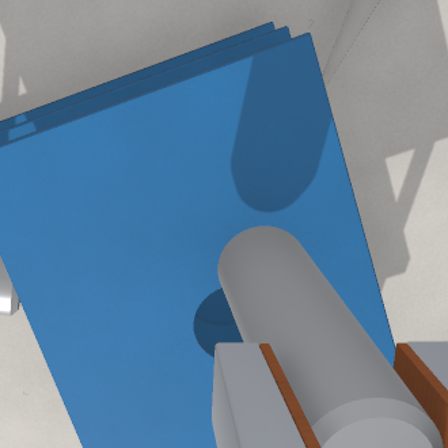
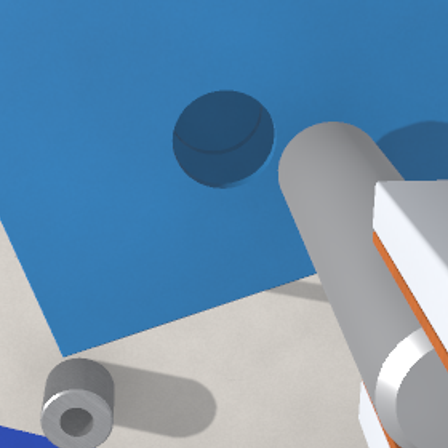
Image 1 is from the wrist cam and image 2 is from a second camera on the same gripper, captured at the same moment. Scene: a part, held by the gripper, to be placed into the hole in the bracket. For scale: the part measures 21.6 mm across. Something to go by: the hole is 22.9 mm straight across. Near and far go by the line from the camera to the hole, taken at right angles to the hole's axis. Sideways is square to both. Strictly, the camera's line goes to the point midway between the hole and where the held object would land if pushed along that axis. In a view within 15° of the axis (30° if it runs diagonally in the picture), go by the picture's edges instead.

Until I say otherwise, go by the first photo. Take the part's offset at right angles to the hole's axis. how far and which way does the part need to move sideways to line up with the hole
12.0 mm left
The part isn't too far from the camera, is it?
No, it isn't.
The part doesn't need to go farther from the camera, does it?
Yes, it does.
